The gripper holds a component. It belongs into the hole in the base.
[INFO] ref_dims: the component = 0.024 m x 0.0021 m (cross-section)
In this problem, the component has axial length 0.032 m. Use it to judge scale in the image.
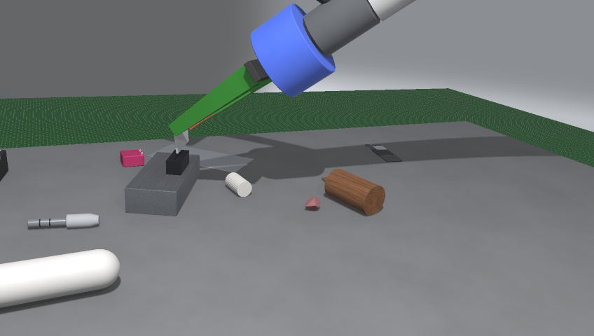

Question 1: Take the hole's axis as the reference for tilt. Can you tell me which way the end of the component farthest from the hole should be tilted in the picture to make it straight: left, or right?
Right

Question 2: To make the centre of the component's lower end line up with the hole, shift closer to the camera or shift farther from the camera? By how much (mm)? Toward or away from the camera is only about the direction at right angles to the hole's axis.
Unclear from this view: somewhere between 17.0 mm closer and 3.0 mm closer. A closer look or another angle would help.

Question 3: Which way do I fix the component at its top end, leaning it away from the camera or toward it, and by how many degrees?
Away from the camera, 17°

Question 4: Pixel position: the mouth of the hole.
(177, 155)

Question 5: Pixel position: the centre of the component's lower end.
(182, 147)

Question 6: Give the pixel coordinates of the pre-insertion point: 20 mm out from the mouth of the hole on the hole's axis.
(177, 136)

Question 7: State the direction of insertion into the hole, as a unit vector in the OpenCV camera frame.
[-0.07, 0.94, 0.34]

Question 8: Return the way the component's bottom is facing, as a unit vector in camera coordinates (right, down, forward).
[-0.06, 0.80, 0.60]

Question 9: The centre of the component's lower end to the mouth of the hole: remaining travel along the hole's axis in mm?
5.3 mm

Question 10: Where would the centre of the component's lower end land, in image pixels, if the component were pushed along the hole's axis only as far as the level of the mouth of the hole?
(182, 152)

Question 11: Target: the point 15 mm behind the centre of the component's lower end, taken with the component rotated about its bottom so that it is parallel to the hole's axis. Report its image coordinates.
(182, 132)

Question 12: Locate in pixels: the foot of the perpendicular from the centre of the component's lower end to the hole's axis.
(177, 150)

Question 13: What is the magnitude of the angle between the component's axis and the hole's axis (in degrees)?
17°
